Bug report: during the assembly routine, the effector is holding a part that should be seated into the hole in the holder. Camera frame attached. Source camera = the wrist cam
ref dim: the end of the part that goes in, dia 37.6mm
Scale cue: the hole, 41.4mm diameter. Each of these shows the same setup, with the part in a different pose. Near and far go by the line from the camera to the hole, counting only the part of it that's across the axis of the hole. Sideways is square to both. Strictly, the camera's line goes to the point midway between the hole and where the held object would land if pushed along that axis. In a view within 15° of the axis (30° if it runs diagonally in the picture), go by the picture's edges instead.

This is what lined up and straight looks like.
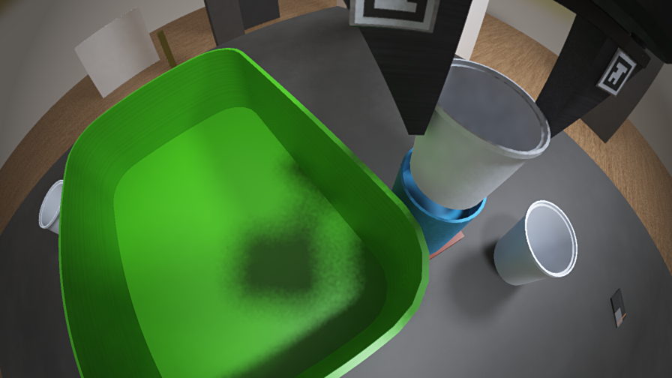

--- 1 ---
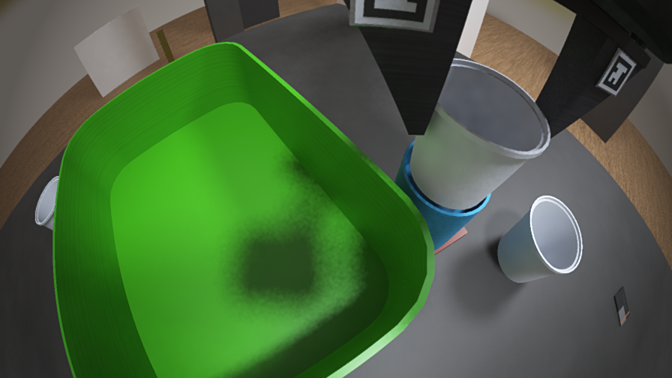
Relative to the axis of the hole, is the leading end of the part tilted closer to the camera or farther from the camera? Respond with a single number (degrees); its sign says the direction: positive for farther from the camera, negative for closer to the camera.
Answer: 0

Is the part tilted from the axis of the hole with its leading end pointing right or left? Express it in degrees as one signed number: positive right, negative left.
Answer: 0

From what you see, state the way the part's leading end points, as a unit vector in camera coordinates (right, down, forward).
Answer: [0.00, 0.53, 0.85]

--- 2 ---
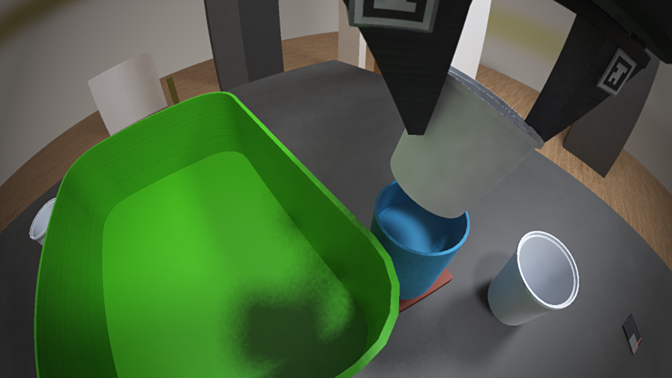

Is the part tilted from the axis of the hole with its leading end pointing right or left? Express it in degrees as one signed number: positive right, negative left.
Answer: -17

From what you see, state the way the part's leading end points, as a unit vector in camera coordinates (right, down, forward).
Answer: [-0.33, 0.67, 0.67]

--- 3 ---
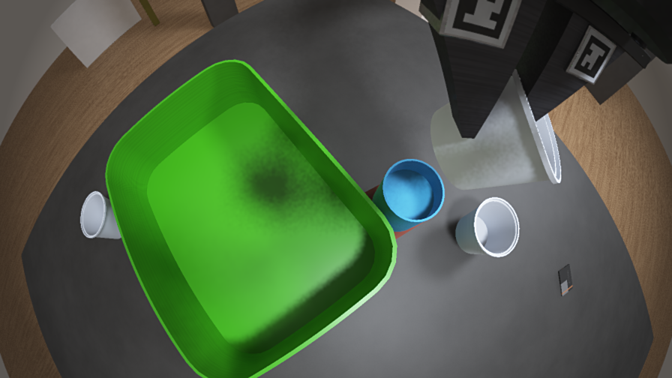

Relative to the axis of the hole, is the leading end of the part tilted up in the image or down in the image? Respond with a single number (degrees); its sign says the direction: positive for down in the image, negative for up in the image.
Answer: -4

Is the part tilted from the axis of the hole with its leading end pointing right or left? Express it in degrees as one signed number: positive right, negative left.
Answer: -29

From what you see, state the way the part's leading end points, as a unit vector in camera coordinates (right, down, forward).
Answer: [-0.50, 0.18, 0.84]

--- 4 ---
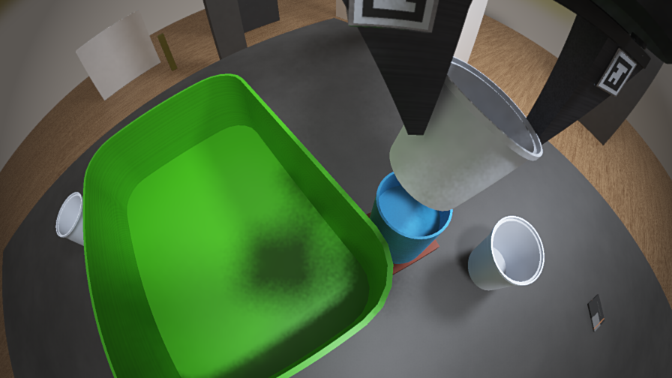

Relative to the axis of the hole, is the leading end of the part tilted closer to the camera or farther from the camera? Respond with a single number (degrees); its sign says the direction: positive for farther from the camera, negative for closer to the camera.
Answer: -13

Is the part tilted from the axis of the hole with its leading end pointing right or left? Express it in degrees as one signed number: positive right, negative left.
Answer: -14

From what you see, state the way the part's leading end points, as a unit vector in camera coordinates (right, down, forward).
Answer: [-0.32, 0.53, 0.78]

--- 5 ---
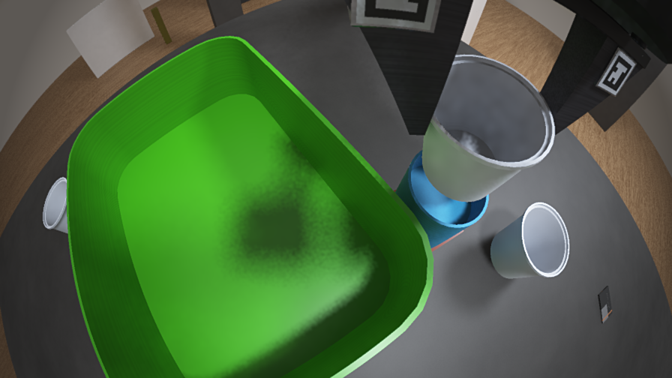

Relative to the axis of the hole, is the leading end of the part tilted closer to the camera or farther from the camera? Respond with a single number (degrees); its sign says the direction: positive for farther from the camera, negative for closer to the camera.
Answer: 9

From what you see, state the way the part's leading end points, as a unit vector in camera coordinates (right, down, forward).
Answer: [0.17, 0.39, 0.91]

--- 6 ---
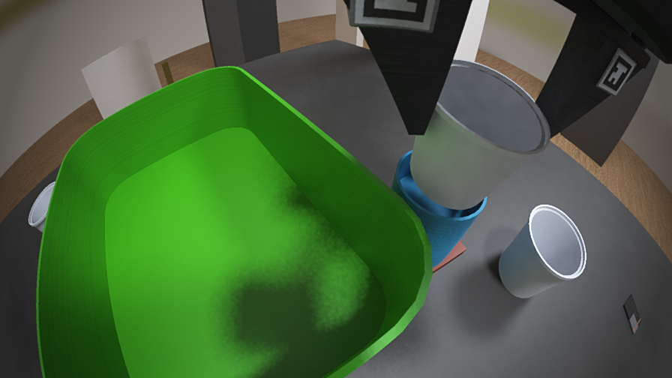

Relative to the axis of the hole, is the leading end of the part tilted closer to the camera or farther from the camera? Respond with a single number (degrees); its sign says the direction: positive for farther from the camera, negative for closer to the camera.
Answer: 8

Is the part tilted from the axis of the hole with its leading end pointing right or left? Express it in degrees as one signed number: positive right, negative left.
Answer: -5

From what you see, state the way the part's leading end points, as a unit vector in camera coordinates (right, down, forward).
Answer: [0.00, 0.53, 0.85]

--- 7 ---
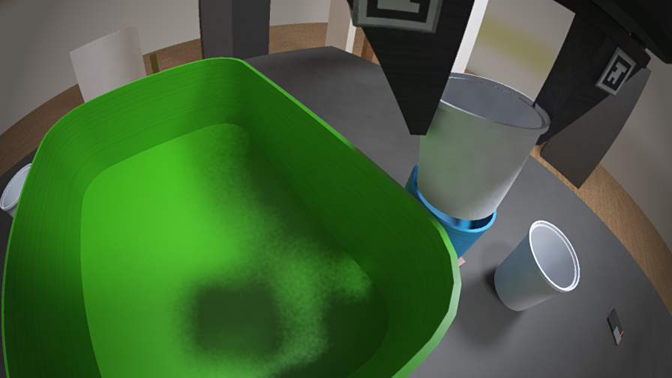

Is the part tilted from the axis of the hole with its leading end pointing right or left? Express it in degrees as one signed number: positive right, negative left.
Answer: 10

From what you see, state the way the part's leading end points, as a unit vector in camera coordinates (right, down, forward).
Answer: [0.04, 0.74, 0.67]
